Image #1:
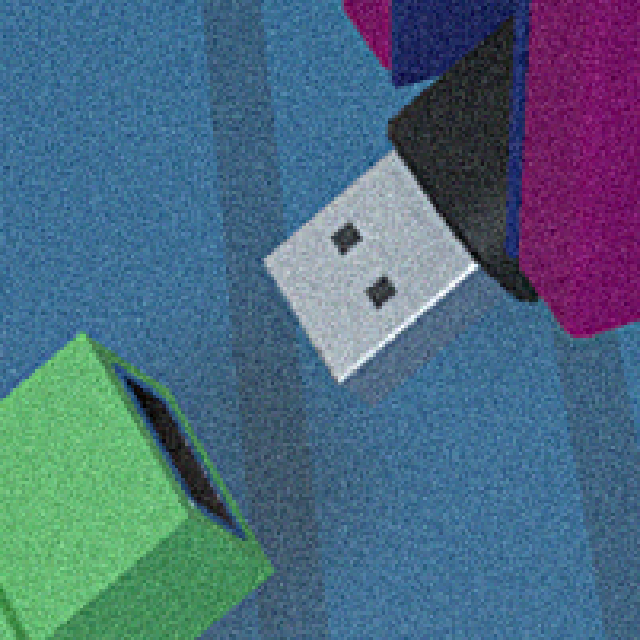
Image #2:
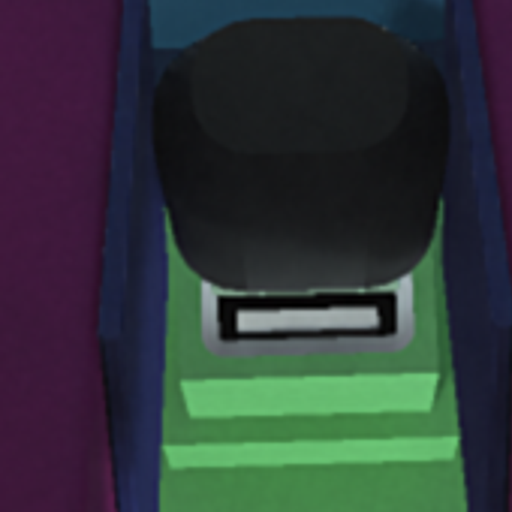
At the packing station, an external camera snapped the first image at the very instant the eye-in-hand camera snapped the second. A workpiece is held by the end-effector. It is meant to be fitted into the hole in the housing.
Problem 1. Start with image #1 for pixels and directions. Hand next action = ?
It's lined up and straight, so push it straight in.
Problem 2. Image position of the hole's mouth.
(178, 451)
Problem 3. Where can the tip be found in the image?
(315, 335)
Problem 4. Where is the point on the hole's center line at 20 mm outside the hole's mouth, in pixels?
(409, 255)
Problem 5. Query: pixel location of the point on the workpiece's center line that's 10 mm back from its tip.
(431, 236)
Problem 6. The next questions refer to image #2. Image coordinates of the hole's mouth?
(307, 304)
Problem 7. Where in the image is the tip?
(305, 259)
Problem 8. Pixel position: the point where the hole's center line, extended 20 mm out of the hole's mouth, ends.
(304, 226)
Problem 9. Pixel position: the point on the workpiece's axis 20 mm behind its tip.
(302, 169)
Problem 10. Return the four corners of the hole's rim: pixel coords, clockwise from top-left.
(216, 272), (395, 267), (398, 336), (217, 341)
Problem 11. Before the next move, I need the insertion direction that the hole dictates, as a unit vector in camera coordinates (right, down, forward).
[0.01, 0.37, 0.93]
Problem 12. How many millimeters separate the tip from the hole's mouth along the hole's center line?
11.9 mm
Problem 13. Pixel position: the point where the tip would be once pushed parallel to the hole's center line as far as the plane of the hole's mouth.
(306, 303)
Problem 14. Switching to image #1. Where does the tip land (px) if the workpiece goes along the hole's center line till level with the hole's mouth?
(178, 451)
